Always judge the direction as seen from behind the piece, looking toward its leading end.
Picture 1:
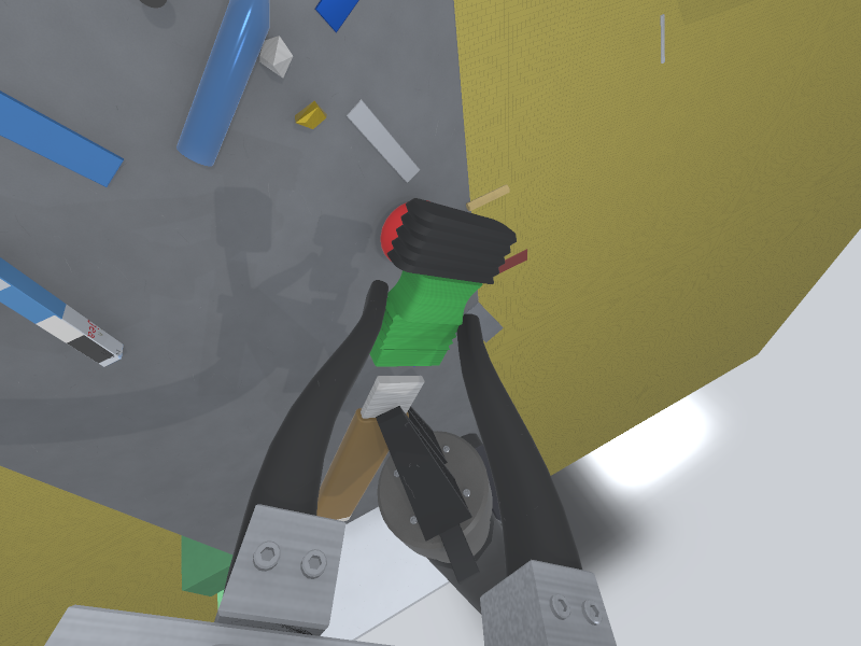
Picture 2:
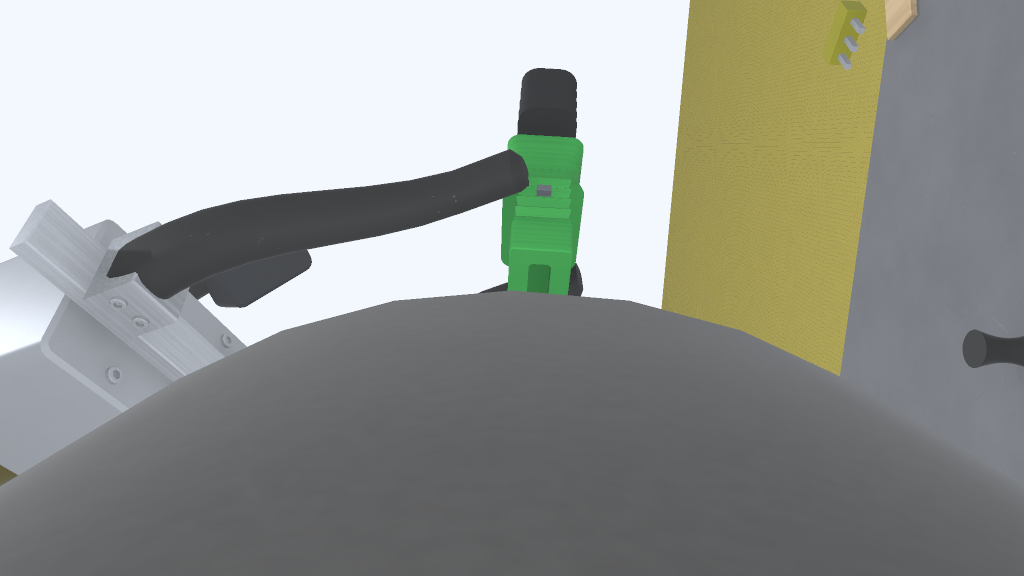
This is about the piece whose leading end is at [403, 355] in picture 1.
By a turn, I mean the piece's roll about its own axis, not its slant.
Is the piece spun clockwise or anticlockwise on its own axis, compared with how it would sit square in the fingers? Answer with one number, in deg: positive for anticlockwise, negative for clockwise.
24.8
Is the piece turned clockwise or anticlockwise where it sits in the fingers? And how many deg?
24.8° anticlockwise
